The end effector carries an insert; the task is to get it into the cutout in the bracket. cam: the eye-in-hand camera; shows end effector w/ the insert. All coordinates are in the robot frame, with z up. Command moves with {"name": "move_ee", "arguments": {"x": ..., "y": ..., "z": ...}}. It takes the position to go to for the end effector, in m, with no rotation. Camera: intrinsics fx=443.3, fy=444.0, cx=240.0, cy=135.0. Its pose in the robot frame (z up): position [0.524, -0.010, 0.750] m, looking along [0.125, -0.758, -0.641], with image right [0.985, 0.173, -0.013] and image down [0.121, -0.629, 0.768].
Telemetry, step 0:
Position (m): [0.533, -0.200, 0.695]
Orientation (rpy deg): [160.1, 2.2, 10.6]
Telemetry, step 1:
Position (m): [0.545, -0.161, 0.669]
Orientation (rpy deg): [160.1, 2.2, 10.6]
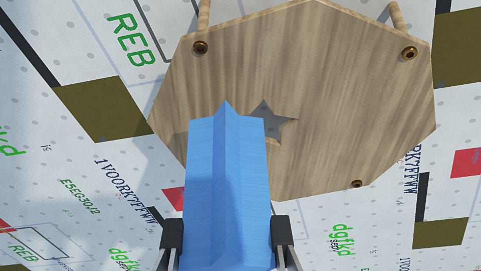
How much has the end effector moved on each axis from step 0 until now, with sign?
[0.012, 0.039, -0.026]
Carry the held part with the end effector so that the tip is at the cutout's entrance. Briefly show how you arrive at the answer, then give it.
Now at [0.545, -0.161, 0.669]
Move by [0.020, -0.018, -0.019]
x: 0.545 + 0.020 = 0.565
y: -0.161 - 0.018 = -0.179
z: 0.669 - 0.019 = 0.650
Answer: {"name": "move_ee", "arguments": {"x": 0.565, "y": -0.179, "z": 0.650}}
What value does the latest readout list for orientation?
[160.1, 2.2, 10.6]
